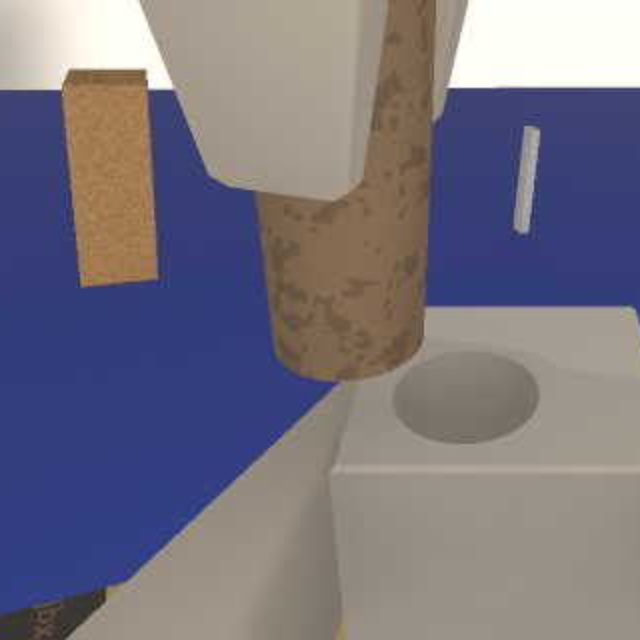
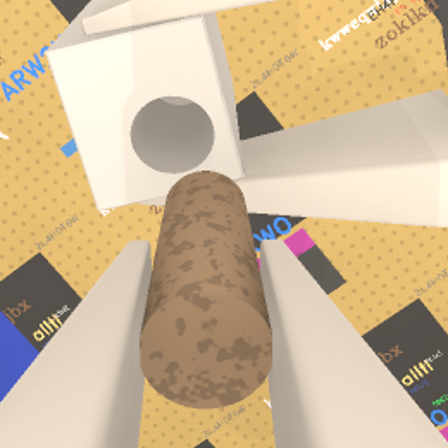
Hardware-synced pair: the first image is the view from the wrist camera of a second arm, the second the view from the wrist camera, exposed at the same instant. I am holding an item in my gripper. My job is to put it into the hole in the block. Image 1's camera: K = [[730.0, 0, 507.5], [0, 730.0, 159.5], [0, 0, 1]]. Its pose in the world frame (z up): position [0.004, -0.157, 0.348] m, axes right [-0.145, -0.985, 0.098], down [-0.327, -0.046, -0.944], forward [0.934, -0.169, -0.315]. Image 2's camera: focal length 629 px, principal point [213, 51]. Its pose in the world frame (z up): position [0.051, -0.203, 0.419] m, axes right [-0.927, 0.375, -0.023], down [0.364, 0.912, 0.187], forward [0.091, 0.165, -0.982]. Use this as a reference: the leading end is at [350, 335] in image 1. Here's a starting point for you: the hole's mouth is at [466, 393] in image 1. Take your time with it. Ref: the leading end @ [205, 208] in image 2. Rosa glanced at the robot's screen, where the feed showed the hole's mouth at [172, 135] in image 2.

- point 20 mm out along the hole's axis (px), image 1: [463, 240]
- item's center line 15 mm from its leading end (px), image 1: [345, 209]
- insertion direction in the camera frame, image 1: [0.00, 0.94, 0.33]
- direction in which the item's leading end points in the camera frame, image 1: [-0.04, 0.94, 0.34]
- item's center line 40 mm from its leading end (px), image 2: [206, 350]
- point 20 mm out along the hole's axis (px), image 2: [166, 181]
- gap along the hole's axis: 10 mm
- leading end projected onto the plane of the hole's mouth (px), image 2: [205, 182]
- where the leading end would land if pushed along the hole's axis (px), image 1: [357, 415]
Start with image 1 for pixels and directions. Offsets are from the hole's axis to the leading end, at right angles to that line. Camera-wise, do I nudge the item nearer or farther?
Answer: farther
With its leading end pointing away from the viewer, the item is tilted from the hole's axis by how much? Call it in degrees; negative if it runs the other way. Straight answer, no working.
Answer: +1
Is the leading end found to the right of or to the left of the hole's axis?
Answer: left
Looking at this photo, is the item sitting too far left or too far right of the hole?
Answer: It's sitting too far left.
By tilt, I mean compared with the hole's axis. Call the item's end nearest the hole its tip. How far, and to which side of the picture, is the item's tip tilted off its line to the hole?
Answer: 2° to the left
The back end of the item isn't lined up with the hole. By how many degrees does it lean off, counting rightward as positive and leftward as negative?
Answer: +2°
